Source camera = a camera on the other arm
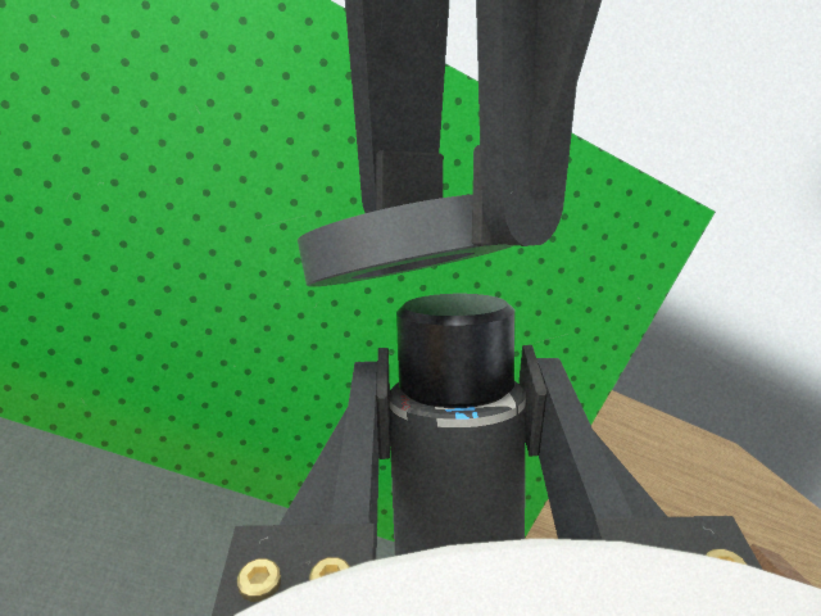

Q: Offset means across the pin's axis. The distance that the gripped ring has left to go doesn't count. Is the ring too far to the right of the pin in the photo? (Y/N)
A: N
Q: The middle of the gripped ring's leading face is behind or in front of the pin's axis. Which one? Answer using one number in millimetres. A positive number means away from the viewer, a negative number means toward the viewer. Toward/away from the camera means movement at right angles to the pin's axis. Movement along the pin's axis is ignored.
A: +0.8
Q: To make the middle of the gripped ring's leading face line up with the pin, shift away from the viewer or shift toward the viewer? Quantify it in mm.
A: Toward, 0.8 mm
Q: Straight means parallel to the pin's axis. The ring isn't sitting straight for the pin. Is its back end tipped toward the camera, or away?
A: Away
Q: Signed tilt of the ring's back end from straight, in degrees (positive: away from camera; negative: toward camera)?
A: +11.8°
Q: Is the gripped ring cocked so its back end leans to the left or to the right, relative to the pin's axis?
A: Left
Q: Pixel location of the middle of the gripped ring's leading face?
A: (413,265)
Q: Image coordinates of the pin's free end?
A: (455,303)
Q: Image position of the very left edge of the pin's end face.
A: (403,305)
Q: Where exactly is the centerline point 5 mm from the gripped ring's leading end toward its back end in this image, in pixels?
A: (407,238)
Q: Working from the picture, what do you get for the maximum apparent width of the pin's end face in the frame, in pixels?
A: 104 px
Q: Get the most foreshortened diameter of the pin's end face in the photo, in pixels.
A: 22 px
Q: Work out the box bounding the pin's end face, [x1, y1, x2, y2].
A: [403, 293, 507, 315]
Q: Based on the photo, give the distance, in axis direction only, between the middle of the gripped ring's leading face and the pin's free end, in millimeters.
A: 6.9 mm
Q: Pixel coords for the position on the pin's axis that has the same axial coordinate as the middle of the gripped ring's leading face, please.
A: (454,265)
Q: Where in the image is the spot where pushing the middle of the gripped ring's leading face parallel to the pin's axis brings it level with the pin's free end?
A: (414,303)
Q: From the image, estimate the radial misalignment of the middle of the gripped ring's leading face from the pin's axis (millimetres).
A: 7.4 mm
